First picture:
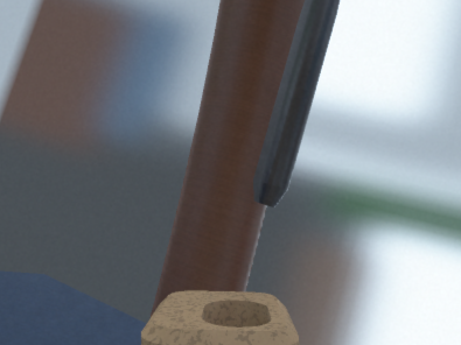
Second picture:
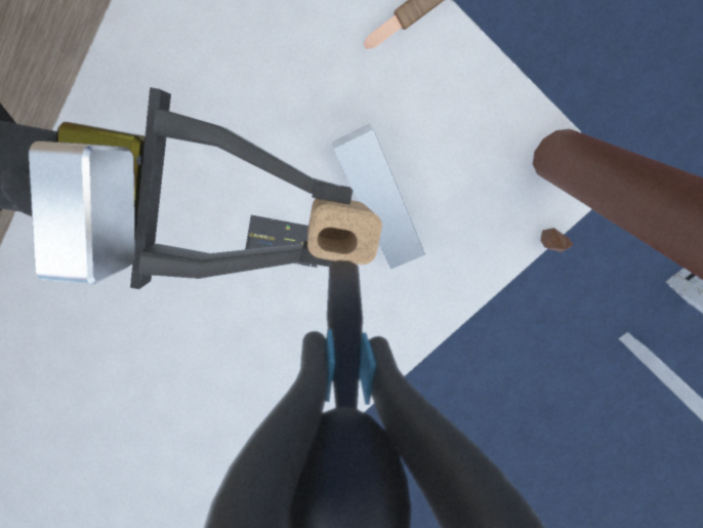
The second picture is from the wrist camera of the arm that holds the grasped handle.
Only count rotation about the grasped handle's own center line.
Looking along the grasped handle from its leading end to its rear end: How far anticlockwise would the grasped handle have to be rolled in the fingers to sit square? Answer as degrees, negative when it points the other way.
3
